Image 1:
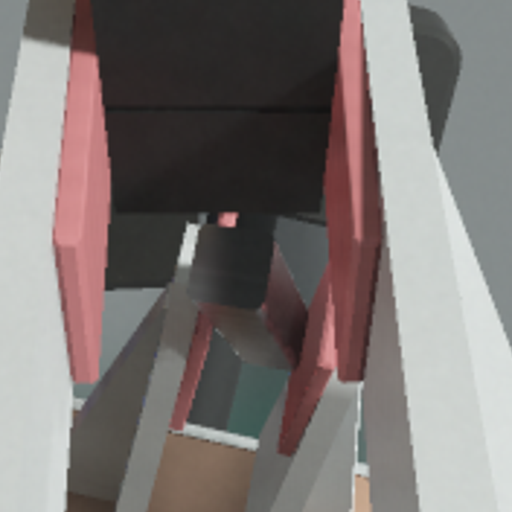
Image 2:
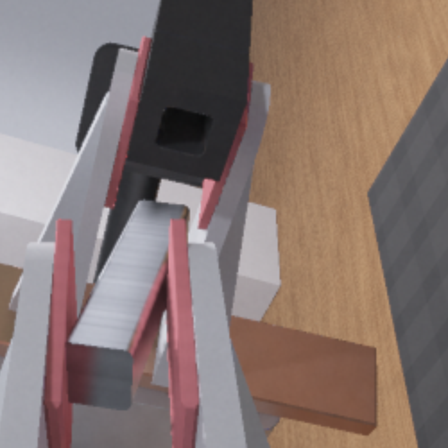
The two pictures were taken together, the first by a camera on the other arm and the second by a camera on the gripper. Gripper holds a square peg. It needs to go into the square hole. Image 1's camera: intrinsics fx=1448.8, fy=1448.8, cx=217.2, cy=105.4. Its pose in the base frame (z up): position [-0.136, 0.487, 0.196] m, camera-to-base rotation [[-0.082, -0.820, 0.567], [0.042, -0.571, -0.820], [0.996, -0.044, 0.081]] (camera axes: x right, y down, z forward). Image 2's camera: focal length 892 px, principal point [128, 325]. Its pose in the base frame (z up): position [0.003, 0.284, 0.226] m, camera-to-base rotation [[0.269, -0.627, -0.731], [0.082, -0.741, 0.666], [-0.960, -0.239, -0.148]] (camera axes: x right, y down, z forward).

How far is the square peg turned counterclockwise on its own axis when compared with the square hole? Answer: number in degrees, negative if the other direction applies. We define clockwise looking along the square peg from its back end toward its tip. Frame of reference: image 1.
12

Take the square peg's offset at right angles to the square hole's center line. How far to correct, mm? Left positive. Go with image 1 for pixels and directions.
1.2 mm

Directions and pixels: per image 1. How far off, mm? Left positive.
-1.2 mm

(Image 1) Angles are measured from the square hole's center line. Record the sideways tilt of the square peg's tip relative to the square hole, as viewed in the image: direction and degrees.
Left, 8°

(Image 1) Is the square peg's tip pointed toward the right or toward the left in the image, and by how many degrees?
Toward the left, 8°

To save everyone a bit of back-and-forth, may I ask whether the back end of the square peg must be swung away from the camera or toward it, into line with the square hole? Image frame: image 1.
Toward

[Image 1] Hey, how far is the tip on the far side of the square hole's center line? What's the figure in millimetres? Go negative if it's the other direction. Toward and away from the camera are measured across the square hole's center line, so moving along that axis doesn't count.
0.1

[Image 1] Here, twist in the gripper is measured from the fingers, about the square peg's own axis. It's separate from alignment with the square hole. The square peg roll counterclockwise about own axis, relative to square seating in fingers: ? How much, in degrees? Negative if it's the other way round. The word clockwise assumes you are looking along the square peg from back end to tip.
-2
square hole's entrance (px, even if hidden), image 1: [217, 128]
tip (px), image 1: [230, 266]
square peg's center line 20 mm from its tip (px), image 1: [257, 308]
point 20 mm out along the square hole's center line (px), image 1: [217, 255]
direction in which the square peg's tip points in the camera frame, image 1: [-0.14, -0.32, -0.94]
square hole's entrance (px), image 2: [184, 132]
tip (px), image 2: [162, 227]
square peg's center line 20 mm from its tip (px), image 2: [132, 296]
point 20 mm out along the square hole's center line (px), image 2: [172, 219]
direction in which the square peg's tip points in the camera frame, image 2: [0.20, -0.49, 0.85]
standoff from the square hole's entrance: 22.1 mm
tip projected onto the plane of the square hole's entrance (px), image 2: [176, 130]
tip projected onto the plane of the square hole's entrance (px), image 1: [233, 127]

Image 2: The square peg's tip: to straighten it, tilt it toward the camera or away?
Toward, by 17°.

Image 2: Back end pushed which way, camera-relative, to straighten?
Away from the camera.
